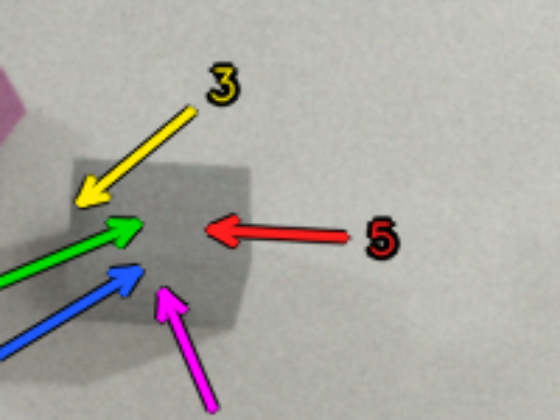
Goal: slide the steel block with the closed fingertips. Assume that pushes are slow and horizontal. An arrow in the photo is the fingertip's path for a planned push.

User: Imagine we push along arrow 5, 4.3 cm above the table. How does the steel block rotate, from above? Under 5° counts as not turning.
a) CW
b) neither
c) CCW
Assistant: b
